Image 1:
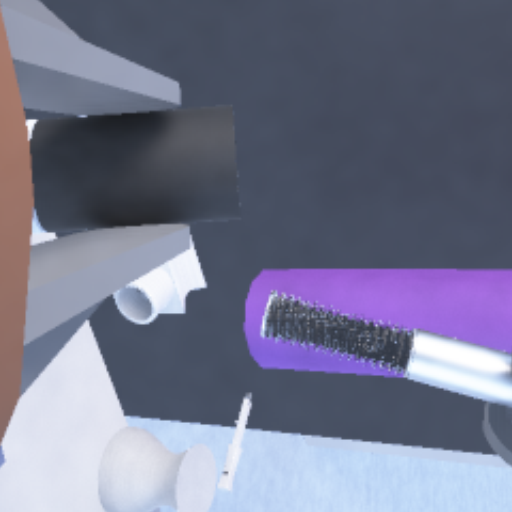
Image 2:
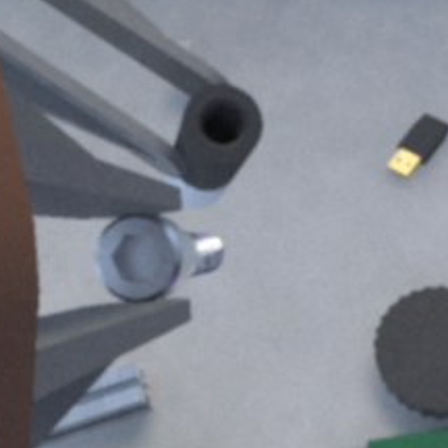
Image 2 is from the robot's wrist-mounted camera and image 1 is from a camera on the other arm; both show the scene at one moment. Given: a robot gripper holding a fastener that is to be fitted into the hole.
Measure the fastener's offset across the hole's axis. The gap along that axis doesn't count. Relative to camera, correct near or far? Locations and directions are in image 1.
Near

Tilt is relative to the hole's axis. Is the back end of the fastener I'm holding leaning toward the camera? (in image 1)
Yes.

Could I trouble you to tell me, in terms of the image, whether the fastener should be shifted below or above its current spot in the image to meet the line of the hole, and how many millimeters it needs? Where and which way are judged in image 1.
Above, 28.7 mm

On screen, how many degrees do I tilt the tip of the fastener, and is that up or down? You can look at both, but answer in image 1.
18°, down

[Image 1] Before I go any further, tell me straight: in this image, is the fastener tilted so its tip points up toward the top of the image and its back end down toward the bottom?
Yes

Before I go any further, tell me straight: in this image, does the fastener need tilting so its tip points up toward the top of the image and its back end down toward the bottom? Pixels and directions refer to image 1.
No
